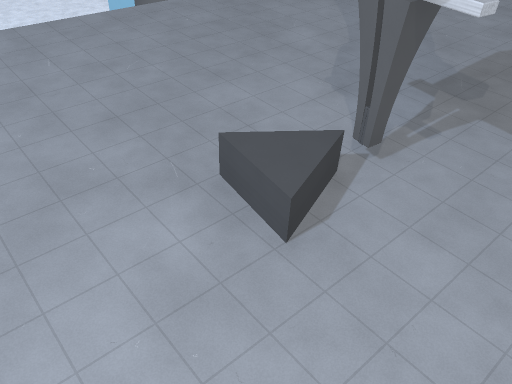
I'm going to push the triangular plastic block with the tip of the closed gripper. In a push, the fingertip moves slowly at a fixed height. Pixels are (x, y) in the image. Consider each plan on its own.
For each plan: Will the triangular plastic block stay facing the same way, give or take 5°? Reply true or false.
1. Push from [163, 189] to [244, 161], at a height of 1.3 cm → false
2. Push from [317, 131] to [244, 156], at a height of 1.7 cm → false
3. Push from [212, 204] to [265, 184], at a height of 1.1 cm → true
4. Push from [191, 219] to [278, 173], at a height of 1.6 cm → true
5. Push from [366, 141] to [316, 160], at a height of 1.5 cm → true
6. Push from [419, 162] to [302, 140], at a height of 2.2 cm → false
